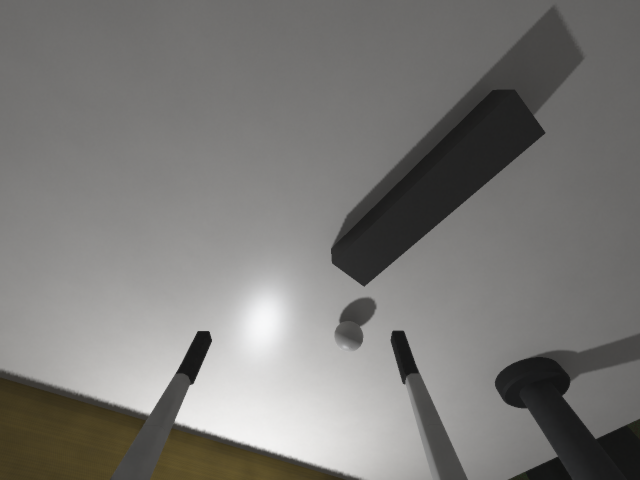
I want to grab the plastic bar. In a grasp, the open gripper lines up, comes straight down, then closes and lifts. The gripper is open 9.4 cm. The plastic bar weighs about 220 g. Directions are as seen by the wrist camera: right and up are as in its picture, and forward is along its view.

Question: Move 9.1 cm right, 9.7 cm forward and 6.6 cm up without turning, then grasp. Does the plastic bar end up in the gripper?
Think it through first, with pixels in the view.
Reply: Open fingertips: [359, 221] and [465, 221]
Their height above the table: 3.1 cm
Way in: clear.
Between the pads: nothing. They close 0.3 cm short of it.
Answer: No

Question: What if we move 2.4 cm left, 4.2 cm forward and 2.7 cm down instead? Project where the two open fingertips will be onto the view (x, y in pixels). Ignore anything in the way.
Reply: [200, 354] and [339, 353]

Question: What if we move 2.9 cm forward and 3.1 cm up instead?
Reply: [230, 269] and [378, 269]
